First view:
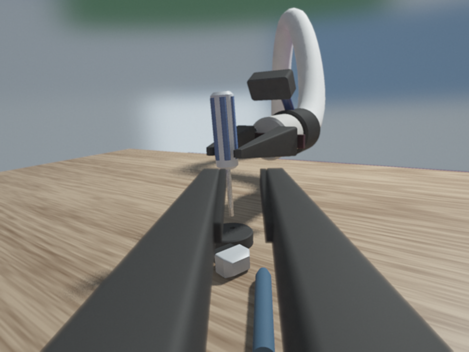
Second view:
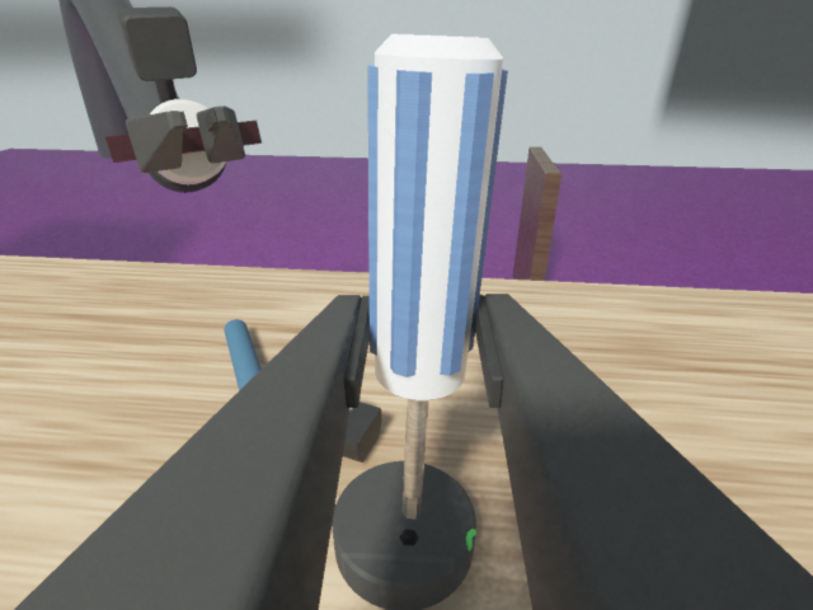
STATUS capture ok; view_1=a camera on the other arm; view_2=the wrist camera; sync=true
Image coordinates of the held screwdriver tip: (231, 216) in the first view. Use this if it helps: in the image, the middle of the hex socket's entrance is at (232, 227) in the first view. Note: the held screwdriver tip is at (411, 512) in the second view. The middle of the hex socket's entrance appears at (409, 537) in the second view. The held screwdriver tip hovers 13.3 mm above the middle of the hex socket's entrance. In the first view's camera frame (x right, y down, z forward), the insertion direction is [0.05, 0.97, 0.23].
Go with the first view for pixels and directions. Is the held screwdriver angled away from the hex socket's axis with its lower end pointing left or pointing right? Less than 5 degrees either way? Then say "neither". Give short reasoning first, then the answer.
Lower end at (231, 216)
50 mm back along its center line: (227, 170)
If it were straight, that would be at (228, 170)
The difference has a component of 1.1 px left
At about 0.96 px/mm, that's 1.1 / 0.96 = 1.1 mm
Its top leans asin(1.1 / 50) = 1° that way, so its lower end points right
Answer: neither
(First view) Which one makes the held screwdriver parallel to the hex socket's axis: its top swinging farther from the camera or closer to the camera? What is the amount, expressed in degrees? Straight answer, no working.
1 degree closer
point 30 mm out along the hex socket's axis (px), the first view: (230, 201)
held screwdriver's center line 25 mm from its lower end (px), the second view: (414, 455)
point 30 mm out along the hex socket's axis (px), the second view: (410, 473)
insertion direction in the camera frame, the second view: [0.00, 0.87, 0.49]
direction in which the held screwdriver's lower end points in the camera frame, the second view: [-0.03, 0.87, 0.49]
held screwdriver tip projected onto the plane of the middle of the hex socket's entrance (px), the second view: (410, 539)
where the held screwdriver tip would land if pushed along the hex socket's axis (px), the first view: (232, 227)
